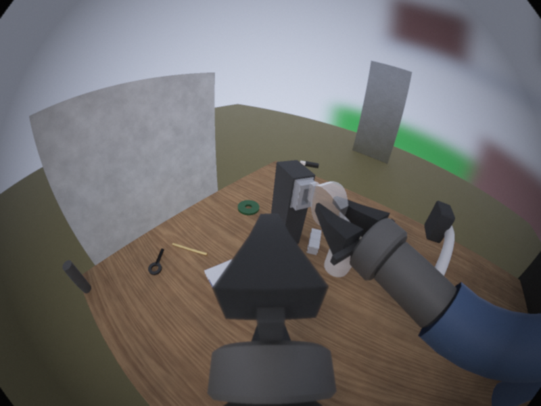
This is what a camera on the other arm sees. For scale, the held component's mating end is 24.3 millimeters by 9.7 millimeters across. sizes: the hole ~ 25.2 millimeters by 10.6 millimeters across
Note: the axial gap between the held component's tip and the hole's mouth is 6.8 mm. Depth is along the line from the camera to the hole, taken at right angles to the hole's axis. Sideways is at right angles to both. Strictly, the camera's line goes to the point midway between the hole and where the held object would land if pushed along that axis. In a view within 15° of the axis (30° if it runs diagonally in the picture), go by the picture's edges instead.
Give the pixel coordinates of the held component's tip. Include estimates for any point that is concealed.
[311, 190]
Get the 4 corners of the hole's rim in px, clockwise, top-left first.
[304, 189], [311, 188], [307, 204], [300, 205]
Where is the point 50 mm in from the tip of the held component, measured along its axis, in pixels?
[339, 213]
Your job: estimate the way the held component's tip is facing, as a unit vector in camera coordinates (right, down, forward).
[-0.48, -0.54, 0.69]
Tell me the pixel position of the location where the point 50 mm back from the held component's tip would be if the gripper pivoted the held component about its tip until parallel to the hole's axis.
[336, 214]
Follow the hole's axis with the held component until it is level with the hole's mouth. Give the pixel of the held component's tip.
[308, 187]
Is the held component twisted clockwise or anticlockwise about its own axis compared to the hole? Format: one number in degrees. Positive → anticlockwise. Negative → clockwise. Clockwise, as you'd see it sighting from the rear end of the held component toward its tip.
+4
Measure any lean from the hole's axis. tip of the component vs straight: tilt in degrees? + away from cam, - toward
-3°
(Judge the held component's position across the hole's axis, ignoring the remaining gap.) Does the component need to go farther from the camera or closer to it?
Farther from the camera, by 9 mm.
